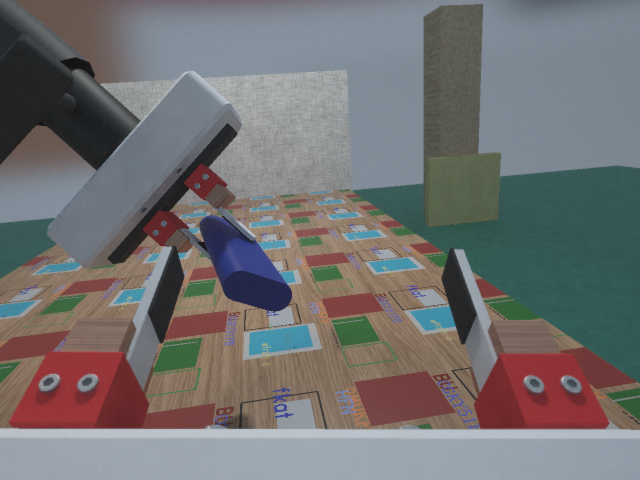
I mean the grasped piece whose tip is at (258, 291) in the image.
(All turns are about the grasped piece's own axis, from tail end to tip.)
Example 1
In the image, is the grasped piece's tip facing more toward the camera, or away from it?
toward
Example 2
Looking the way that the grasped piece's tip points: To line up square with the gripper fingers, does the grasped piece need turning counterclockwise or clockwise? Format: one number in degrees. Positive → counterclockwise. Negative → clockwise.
17
